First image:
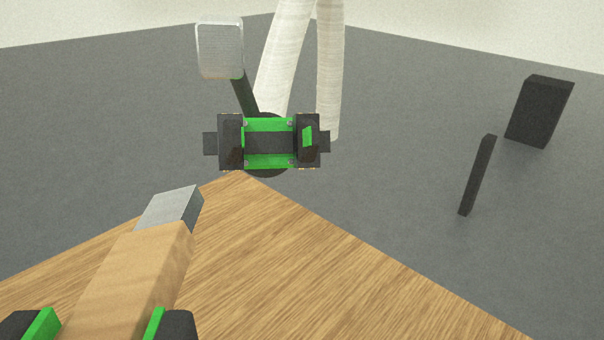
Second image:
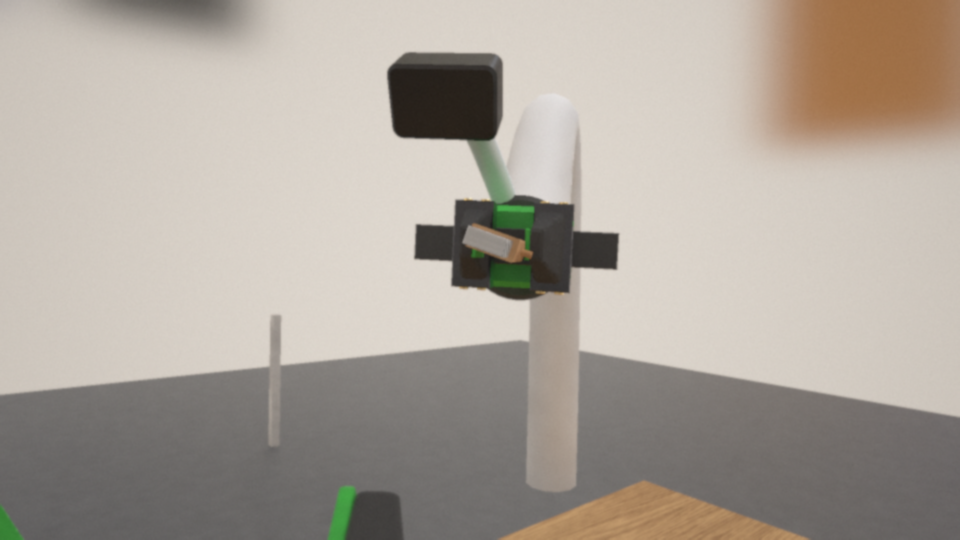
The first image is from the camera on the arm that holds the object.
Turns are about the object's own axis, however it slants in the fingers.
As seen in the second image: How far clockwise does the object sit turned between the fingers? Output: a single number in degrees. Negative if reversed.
17
